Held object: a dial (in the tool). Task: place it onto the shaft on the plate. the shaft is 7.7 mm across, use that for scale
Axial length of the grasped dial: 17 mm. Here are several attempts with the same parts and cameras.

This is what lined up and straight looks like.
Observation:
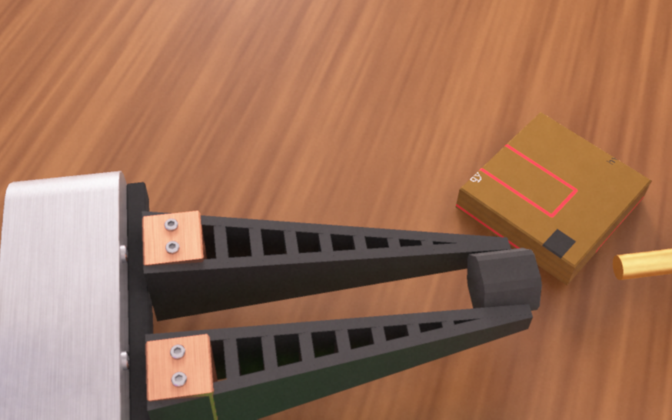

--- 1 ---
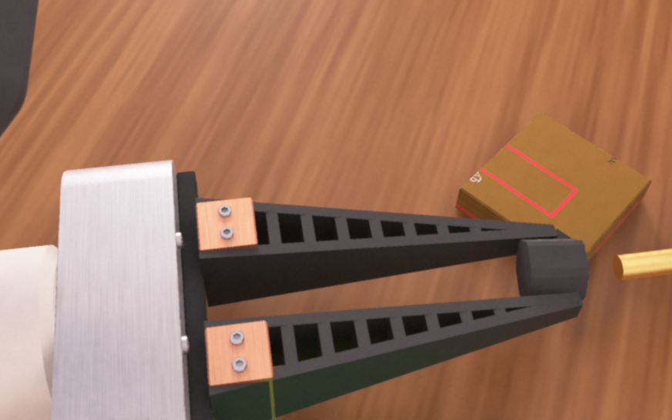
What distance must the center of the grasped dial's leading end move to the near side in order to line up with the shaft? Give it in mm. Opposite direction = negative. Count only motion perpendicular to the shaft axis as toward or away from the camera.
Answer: 0.7

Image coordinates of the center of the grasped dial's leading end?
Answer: (579, 269)

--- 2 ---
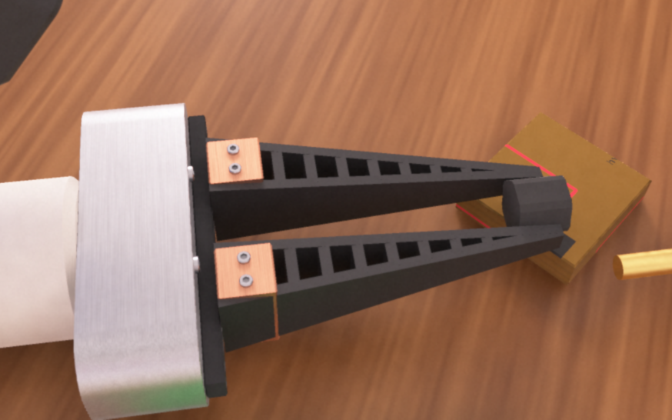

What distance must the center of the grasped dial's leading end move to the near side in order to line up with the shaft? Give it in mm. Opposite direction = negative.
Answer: 19.6

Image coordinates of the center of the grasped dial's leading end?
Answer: (561, 202)

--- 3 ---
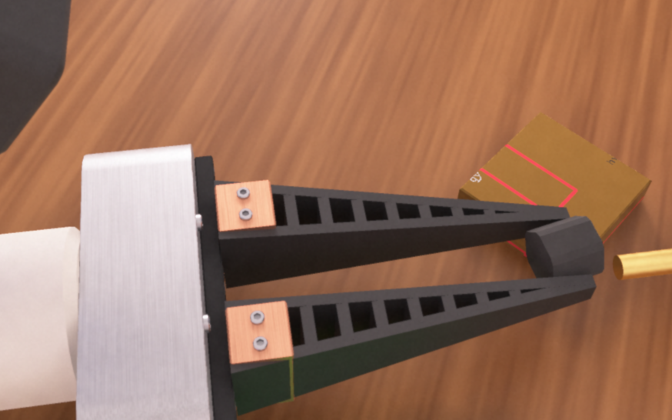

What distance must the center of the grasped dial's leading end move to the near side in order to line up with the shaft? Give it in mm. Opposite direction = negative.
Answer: 4.7

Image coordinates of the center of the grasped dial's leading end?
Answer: (589, 243)
